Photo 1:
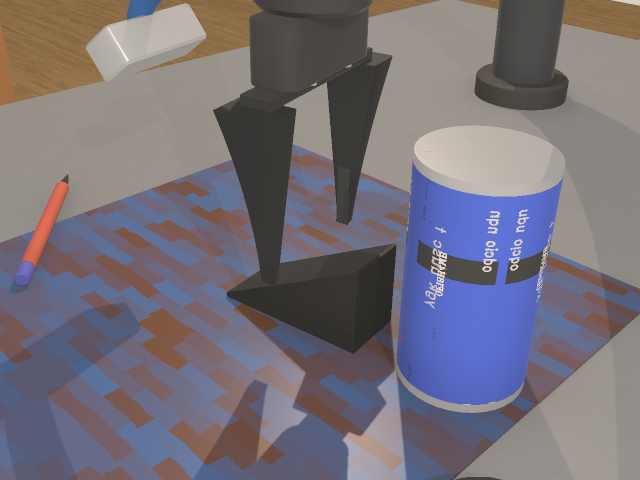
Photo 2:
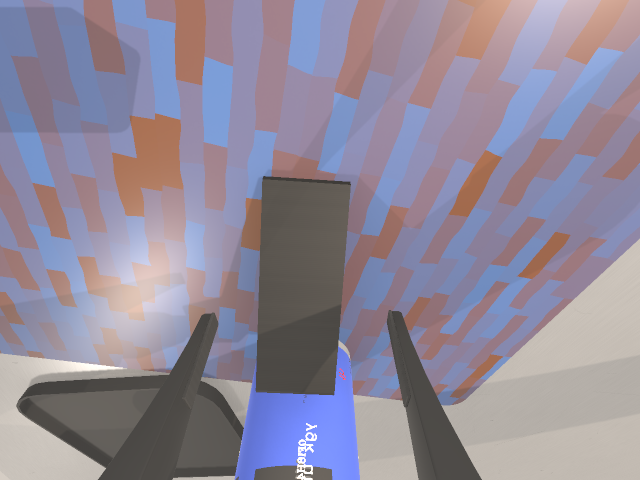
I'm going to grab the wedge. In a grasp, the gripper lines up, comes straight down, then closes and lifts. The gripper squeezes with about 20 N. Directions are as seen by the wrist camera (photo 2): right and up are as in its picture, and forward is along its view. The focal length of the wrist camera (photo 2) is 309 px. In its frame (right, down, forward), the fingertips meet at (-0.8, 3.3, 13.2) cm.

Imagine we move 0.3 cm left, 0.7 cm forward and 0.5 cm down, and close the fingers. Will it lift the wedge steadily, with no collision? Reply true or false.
false

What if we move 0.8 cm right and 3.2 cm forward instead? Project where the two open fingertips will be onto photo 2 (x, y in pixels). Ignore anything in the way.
(252, 302) and (389, 300)

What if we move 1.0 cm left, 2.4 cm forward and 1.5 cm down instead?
(212, 336) and (357, 335)

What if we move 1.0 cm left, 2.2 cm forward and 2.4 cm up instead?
(211, 258) and (357, 256)

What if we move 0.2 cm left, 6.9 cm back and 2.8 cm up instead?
(95, 269) and (454, 263)

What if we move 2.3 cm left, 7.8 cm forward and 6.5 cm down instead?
(221, 383) and (328, 382)

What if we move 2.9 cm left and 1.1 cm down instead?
(148, 343) and (318, 341)

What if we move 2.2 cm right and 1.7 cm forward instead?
(274, 309) and (425, 306)

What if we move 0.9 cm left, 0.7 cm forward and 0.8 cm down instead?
(203, 332) and (364, 330)
